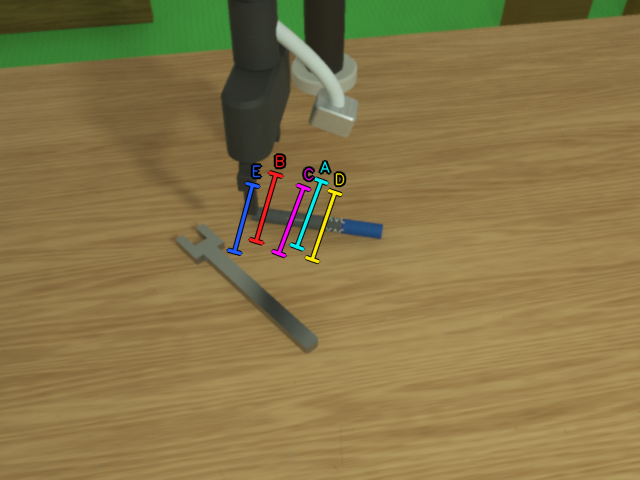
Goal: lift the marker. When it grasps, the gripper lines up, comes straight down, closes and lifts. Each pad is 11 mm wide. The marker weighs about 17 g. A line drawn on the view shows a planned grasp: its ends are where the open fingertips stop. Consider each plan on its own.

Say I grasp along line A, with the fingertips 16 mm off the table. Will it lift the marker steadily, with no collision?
No

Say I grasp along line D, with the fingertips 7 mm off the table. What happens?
It's held firmly, and lifts cleanly.

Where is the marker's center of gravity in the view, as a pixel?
(317, 222)

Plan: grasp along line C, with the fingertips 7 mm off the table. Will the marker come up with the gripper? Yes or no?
Yes
